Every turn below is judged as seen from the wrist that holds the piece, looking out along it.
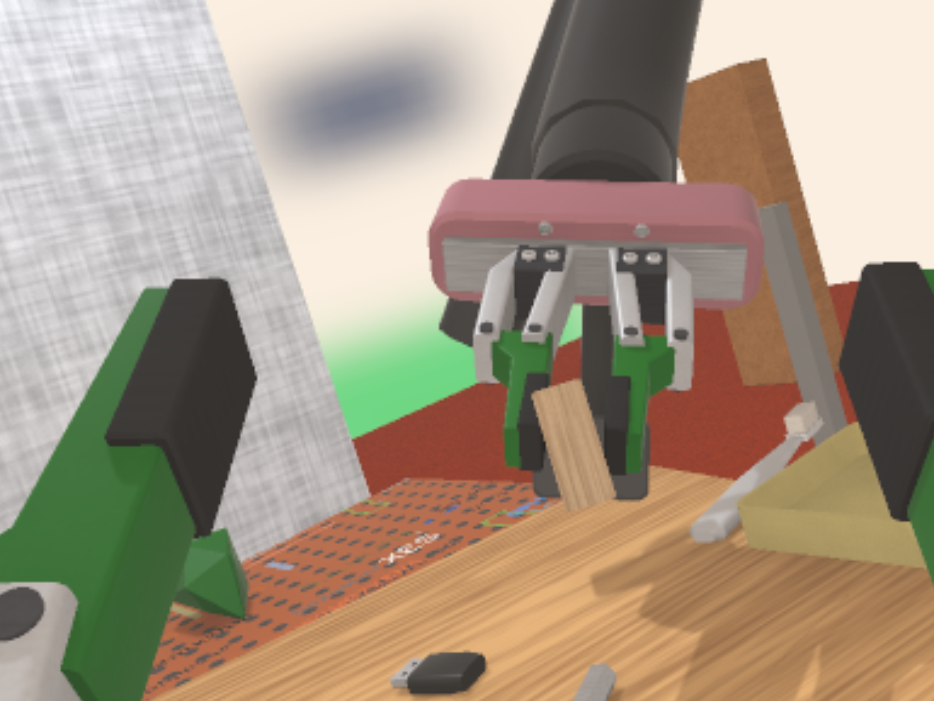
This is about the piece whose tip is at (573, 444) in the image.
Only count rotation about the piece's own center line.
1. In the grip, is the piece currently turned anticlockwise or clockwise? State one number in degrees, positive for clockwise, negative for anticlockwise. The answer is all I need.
19
